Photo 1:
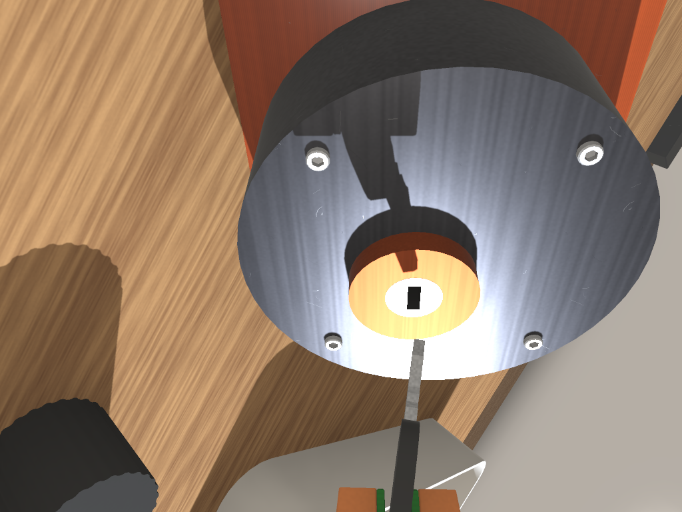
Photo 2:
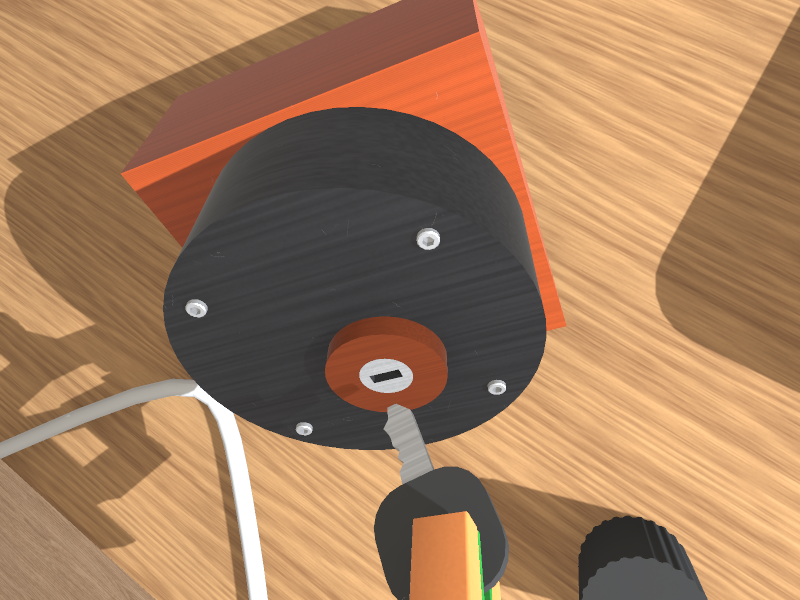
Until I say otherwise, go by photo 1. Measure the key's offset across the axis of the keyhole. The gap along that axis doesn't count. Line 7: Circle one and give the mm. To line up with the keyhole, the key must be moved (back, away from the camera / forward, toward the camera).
Forward, toward the camera, 3 mm
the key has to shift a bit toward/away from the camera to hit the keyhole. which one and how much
toward, 3 mm
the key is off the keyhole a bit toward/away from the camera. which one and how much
away, 3 mm
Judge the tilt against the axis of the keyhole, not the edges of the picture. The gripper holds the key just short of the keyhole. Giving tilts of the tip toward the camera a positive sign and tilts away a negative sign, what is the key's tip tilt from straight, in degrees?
+16°
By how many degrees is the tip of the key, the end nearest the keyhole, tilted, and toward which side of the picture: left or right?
11° to the right
